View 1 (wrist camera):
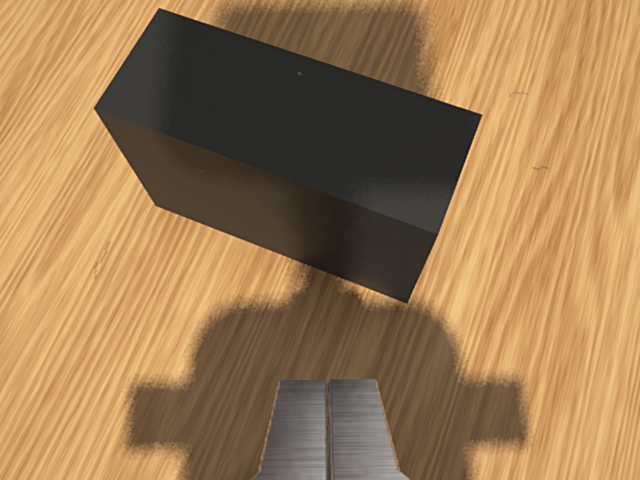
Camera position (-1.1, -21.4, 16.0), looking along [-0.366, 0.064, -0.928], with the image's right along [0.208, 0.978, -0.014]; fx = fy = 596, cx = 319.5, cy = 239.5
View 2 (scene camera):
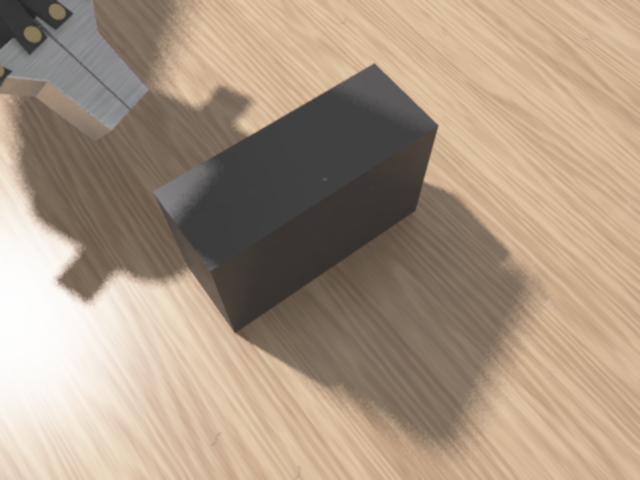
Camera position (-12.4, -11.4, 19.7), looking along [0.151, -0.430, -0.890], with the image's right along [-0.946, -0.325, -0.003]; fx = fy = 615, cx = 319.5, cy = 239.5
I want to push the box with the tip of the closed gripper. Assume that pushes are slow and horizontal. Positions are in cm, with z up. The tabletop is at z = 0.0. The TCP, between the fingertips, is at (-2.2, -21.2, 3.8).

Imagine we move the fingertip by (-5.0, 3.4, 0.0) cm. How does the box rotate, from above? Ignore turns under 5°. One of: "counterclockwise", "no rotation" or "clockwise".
counterclockwise
